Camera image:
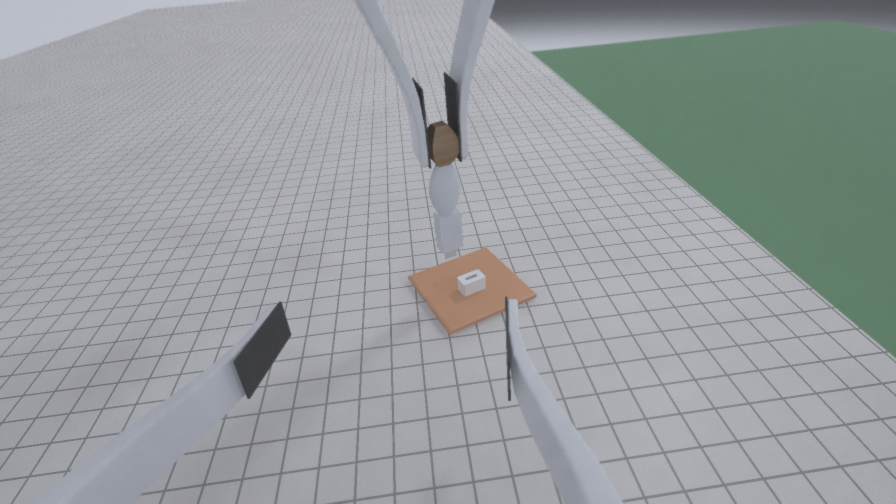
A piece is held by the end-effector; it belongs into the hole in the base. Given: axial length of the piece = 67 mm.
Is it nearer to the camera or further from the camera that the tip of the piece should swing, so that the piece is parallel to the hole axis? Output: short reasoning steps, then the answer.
If it were straight, the piece would be seen about 53° from end-on
It's seen about 51° from end-on
Its tail end leans 53 - 51 = 2° nearer to the camera, so its tip points further from the camera
Answer: nearer

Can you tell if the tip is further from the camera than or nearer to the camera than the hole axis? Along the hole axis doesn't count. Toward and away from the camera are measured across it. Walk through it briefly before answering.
Tip at [450, 256], hole at [471, 277]
Gap along the axis ≈ 11.8 mm
Pushed straight in, it lands at [452, 275]
Its miss has a component of 2.6 px further from the camera
Scale that way ≈ 1.28 px/mm
Offset = 2.6 / 1.28 = 2.0 mm
Answer: further

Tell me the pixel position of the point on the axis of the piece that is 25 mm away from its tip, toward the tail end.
[447, 213]

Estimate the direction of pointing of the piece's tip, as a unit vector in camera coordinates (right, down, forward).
[0.07, 0.78, 0.62]

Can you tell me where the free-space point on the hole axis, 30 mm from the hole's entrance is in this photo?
[468, 225]

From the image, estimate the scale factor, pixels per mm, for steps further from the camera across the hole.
1.3

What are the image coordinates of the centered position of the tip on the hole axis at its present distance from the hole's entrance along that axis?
[470, 257]
